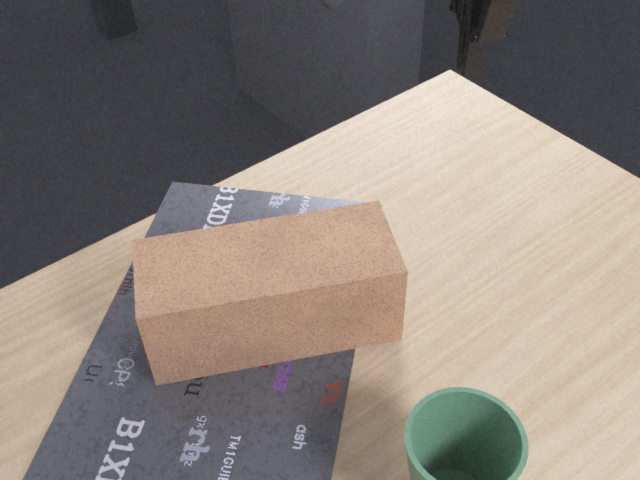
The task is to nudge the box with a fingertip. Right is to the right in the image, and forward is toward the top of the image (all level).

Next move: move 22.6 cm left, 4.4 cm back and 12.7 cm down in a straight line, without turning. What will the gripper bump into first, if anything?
Nothing
